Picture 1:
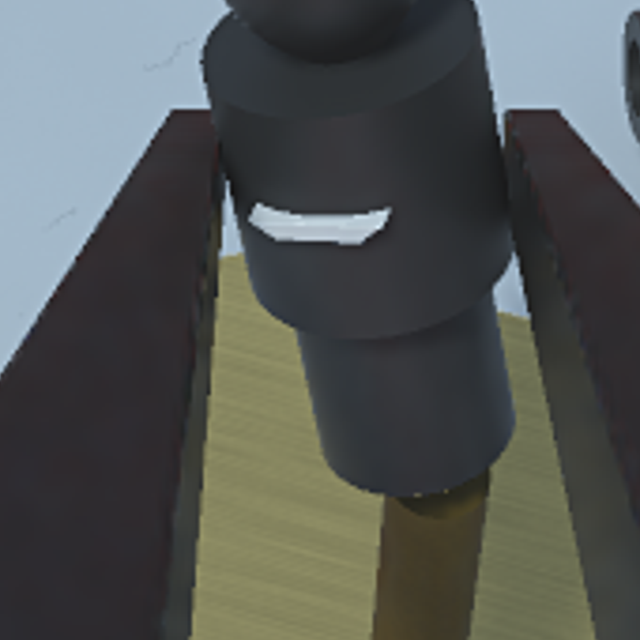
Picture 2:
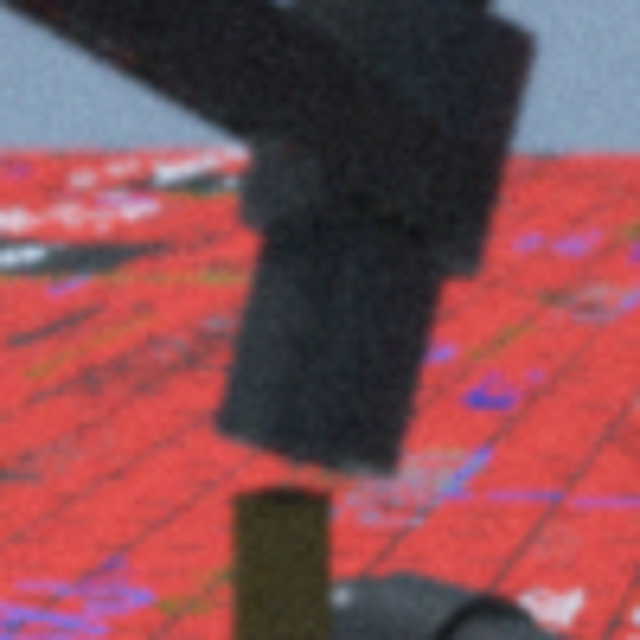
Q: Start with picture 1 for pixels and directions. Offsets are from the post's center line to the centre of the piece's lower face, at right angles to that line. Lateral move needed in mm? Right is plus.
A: 1.7 mm

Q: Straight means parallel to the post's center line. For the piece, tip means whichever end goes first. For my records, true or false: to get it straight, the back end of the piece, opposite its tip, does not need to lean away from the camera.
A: True

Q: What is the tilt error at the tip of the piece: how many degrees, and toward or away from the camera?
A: 15° toward the camera

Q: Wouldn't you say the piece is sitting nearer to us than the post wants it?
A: No

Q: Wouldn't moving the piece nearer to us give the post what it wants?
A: Yes

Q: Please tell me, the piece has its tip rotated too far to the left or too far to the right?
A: Too far to the right.

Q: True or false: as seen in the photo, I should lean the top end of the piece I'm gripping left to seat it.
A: False
